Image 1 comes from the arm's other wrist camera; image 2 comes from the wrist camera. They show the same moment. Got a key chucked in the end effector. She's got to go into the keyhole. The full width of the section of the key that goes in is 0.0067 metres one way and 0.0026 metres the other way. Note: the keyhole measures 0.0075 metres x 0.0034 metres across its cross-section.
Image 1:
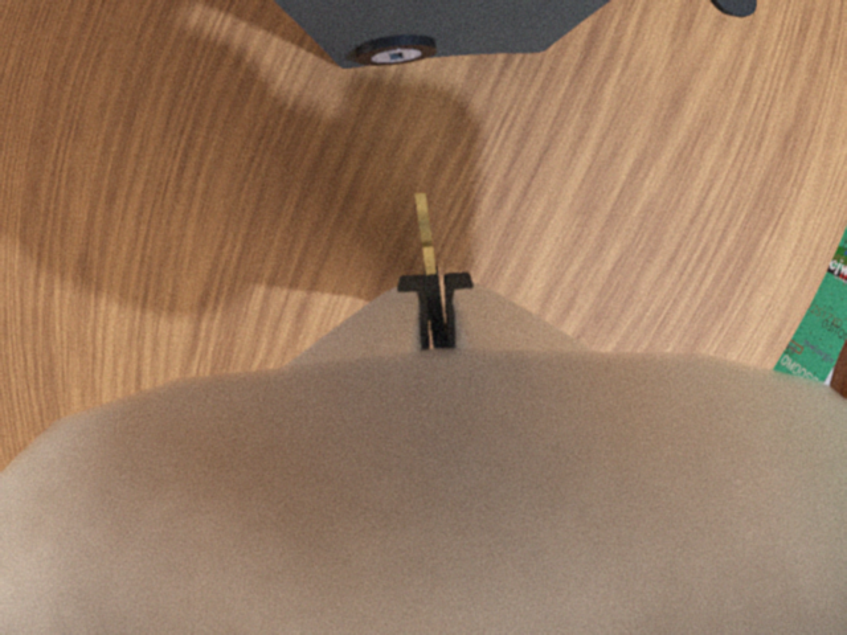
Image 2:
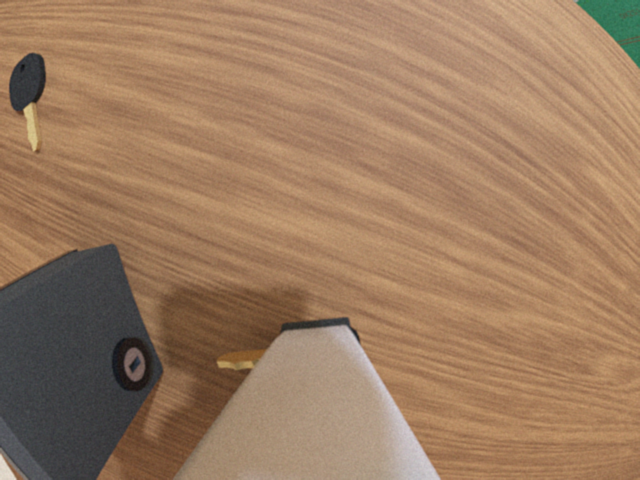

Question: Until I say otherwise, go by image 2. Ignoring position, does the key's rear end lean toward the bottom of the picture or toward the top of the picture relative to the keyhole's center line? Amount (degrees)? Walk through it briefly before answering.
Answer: Tip at [218, 362]
30 mm back along its center line: [309, 353]
If it were straight, that would be at [309, 355]
The difference has a component of 2.2 px toward the top of the picture
At about 3.22 px/mm, that's 2.2 / 3.22 = 0.7 mm
Its rear end leans asin(0.7 / 30) = 1° that way, so its tip points toward the bottom of the picture
Answer: 1 degree up
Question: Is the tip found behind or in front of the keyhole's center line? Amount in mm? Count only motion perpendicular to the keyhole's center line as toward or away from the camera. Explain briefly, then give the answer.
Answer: Image 2: tip at [218, 362], keyhole at [134, 364]
Image 1: tip at [420, 193], keyhole at [396, 56]
Let g be the gap along the axis, d the offset away from image 2's camera, and s the offset downward in image 2
s ≈ -0.3 mm
In image 2 it looks 27.4 mm out along the axis: 0.78 g + 0.63 d = 27.4
In image 1 it looks 35.7 mm out along the axis: 0.97 g + 0.2 d - 0.14 s = 35.7
Solving: g = 37.3 mm, d = -2.7 mm
Answer: 2.7 mm in front
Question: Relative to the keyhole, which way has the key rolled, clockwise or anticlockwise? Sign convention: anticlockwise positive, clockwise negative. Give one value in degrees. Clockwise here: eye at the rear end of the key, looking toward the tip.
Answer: +1
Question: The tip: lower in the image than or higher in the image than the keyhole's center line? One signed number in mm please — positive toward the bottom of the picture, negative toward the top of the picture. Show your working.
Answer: Tip at [218, 362], keyhole at [134, 364]
Gap along the axis ≈ 37.3 mm
Pushed straight in, it lands at [130, 363]
Its miss has a component of 0.8 px toward the top of the picture
Scale that way ≈ 2.62 px/mm
Offset = 0.8 / 2.62 = 0.3 mm
Answer: -0.3
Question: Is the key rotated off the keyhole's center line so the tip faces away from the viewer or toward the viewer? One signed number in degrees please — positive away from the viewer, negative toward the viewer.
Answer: +1
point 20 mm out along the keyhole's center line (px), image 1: [405, 128]
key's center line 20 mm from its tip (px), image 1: [430, 266]
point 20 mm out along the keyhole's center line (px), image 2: [178, 364]
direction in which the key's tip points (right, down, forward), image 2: [-0.98, 0.17, 0.10]
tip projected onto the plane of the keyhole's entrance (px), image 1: [402, 53]
